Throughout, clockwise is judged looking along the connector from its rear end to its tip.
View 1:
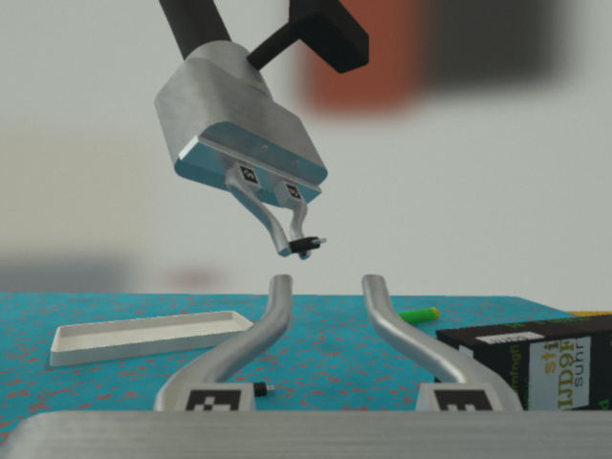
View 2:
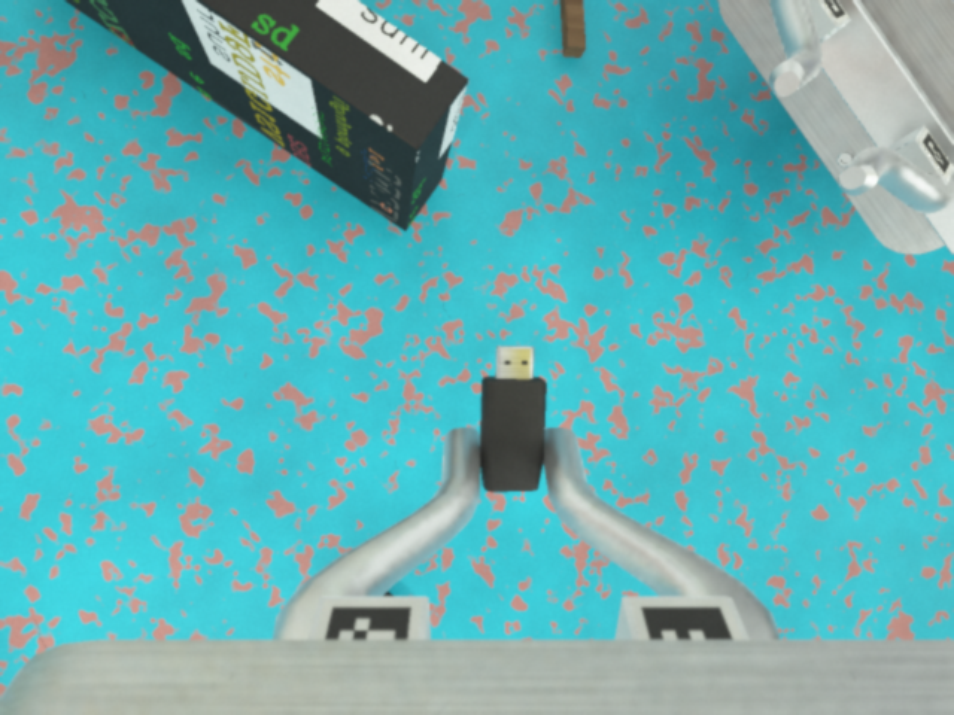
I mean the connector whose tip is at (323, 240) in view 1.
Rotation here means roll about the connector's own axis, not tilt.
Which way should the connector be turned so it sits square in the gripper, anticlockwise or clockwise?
anticlockwise
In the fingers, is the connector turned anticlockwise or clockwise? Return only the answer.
clockwise
